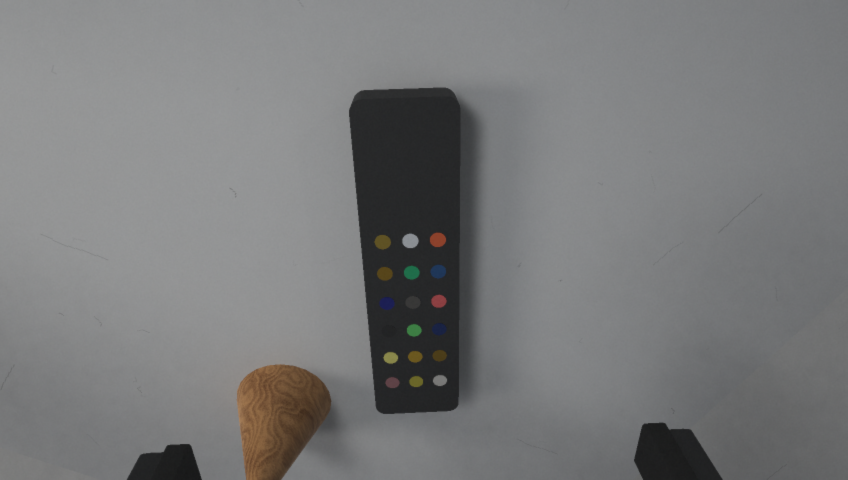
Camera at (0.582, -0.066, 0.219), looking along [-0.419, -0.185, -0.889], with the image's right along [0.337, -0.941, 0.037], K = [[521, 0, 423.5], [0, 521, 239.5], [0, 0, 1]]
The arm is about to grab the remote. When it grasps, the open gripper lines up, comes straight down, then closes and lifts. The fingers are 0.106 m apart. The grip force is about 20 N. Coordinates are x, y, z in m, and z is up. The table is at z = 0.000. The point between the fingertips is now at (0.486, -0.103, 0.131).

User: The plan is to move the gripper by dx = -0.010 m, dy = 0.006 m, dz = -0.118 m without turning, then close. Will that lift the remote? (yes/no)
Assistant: yes
